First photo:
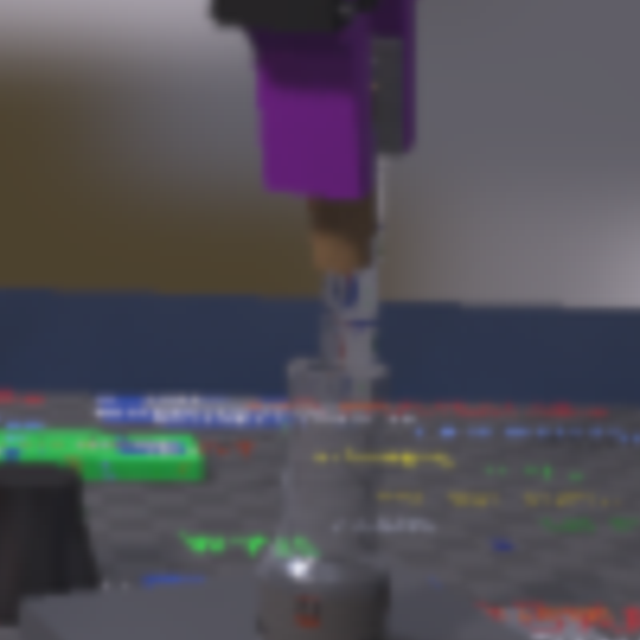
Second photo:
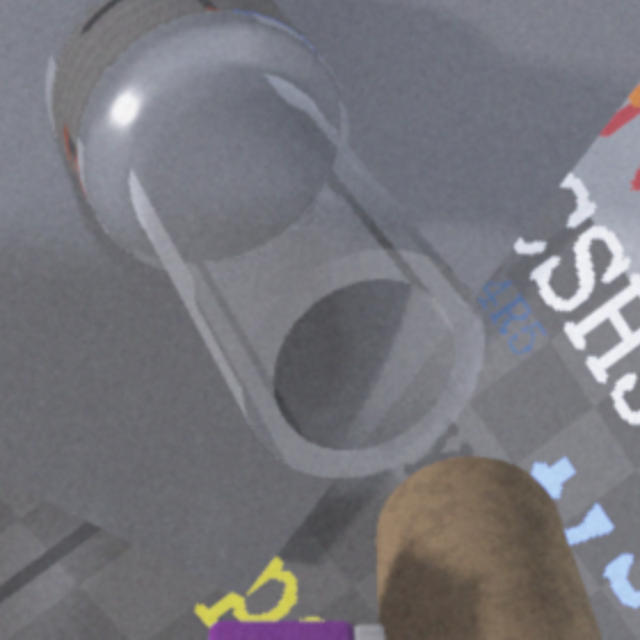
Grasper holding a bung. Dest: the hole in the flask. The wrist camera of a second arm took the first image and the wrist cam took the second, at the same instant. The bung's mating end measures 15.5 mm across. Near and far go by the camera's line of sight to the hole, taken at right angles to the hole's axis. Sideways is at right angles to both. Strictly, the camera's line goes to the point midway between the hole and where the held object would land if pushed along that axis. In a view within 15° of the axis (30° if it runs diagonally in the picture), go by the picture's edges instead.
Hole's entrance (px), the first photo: [338, 367]
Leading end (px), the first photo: [344, 261]
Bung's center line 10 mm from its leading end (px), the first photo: [343, 219]
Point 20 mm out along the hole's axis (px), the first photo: [344, 279]
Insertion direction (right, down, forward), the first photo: [-0.05, 0.99, 0.13]
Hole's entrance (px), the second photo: [365, 365]
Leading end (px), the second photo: [469, 535]
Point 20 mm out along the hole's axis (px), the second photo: [457, 500]
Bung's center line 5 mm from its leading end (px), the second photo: [476, 579]
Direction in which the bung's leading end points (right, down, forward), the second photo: [0.00, -0.33, 0.94]
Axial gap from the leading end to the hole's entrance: 24.0 mm
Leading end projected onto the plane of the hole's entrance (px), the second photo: [357, 368]
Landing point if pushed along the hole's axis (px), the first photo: [337, 367]

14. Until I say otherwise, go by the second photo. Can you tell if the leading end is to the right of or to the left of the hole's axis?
Left

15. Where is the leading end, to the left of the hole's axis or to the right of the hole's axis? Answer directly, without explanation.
Left

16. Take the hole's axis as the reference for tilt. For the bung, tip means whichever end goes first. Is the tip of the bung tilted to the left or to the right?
The tip is tilted to the right.

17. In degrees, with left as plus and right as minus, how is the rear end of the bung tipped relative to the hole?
+14°
